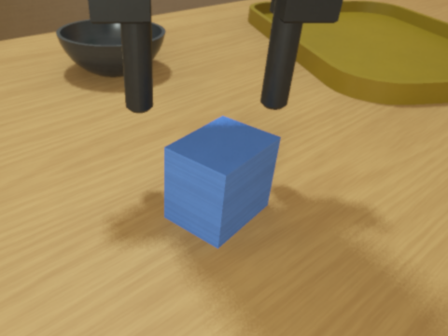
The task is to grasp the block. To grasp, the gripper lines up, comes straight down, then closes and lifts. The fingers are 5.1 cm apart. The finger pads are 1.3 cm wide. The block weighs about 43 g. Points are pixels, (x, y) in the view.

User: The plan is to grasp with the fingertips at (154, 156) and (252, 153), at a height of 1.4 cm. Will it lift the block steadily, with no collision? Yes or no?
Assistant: No
